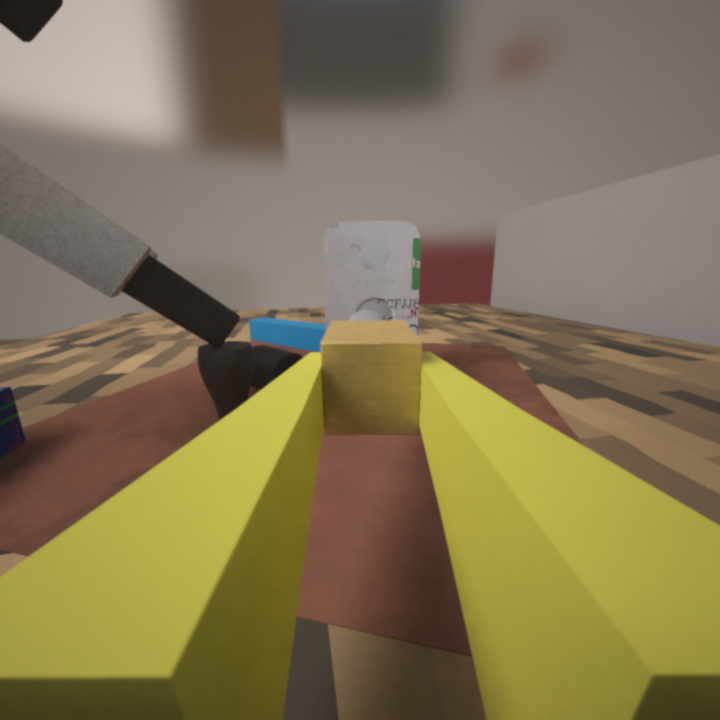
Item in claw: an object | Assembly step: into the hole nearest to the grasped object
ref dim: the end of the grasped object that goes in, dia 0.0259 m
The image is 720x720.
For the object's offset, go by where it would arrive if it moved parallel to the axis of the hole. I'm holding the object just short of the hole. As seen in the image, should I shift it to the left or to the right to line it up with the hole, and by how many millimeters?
To the right, 8 mm
